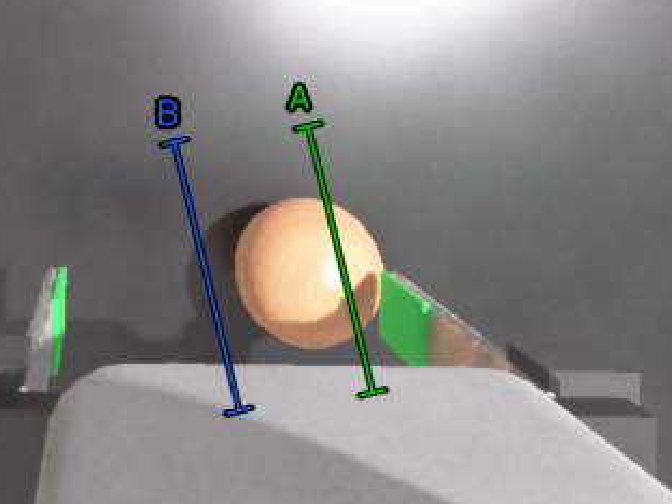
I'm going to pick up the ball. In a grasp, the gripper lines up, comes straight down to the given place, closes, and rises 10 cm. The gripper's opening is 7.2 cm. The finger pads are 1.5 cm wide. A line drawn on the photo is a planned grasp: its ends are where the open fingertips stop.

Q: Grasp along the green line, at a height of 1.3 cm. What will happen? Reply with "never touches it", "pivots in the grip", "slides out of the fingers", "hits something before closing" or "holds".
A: holds
